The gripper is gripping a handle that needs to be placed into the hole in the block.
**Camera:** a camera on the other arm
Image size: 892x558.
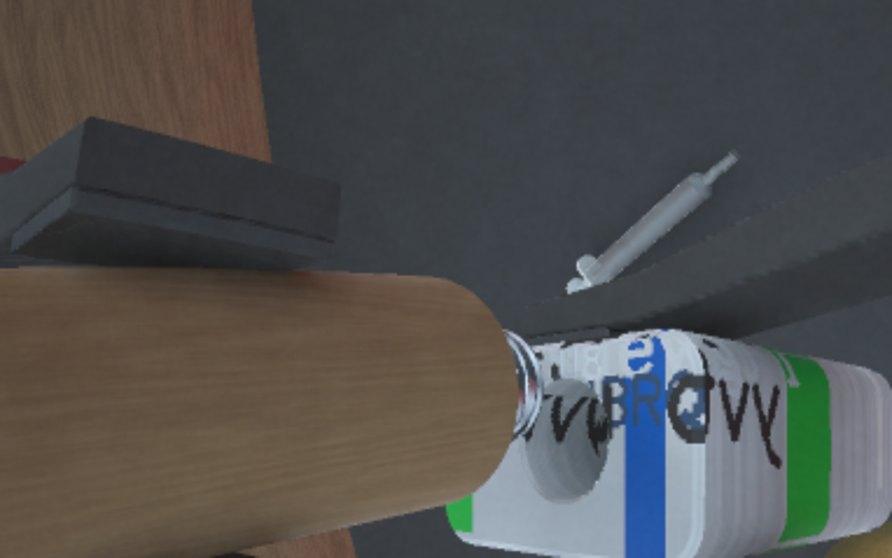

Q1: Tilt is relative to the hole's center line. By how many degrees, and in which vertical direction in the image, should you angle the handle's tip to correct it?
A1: 5° down
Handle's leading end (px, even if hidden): (495, 386)
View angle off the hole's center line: 47 deg
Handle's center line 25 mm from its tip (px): (364, 396)
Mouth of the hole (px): (561, 438)
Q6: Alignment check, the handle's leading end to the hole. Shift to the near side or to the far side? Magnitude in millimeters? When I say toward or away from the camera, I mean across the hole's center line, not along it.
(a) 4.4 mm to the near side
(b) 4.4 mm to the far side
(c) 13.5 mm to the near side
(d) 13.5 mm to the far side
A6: a
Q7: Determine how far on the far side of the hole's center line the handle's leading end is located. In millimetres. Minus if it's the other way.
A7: +4.4
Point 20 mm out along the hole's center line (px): (437, 437)
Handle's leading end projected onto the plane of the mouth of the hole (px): (541, 389)
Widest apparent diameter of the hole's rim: 122 px
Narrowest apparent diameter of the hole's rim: 83 px
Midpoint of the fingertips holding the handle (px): (205, 410)
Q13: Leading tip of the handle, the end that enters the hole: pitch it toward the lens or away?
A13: Toward the lens
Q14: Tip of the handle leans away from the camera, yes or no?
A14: Yes
